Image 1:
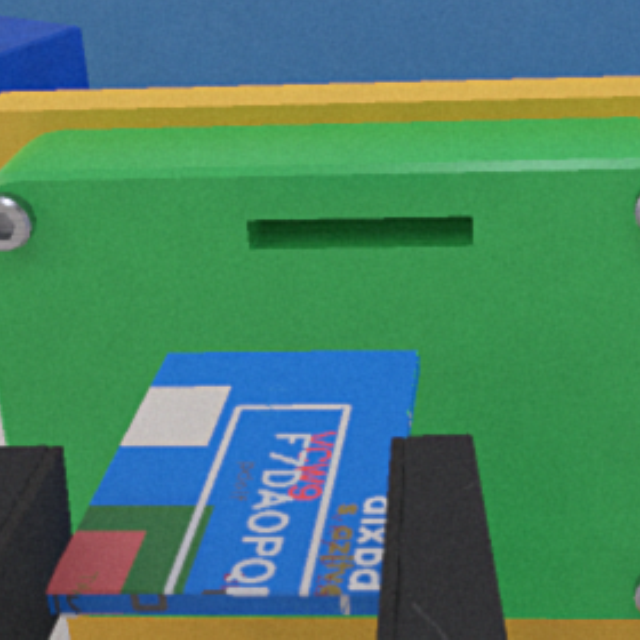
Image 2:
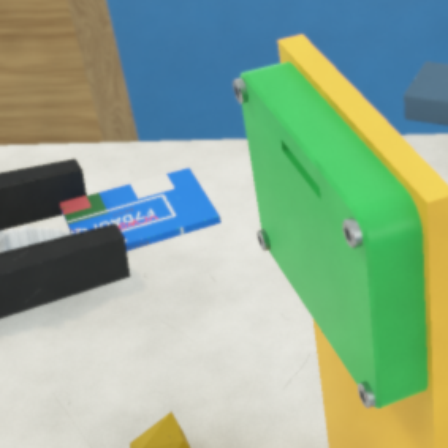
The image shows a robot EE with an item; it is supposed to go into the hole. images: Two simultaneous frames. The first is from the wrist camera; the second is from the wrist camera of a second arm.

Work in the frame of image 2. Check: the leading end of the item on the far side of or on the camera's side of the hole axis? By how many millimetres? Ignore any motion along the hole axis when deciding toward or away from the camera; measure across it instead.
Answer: Far side, 4 mm
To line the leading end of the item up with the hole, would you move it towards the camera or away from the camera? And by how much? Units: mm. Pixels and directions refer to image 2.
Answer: Towards, 4 mm
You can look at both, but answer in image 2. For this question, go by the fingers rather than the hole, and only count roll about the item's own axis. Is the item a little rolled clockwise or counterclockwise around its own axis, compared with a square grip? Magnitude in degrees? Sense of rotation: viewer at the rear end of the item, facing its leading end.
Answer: Counterclockwise, 1°
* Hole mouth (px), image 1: [359, 233]
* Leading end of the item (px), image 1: [293, 360]
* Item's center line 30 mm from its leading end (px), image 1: [219, 584]
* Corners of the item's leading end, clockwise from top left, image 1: [168, 351], [418, 349], [419, 368], [171, 371]
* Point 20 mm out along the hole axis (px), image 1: [333, 323]
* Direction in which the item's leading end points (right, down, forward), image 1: [0.05, -0.31, 0.95]
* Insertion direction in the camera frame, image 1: [0.06, -0.31, 0.95]
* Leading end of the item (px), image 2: [205, 194]
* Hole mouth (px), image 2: [300, 168]
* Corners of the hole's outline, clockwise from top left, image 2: [280, 138], [319, 187], [321, 200], [282, 150]
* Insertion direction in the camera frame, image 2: [0.88, -0.30, 0.37]
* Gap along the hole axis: 23 mm
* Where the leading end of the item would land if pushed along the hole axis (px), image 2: [295, 168]
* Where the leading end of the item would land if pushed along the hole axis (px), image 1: [330, 248]
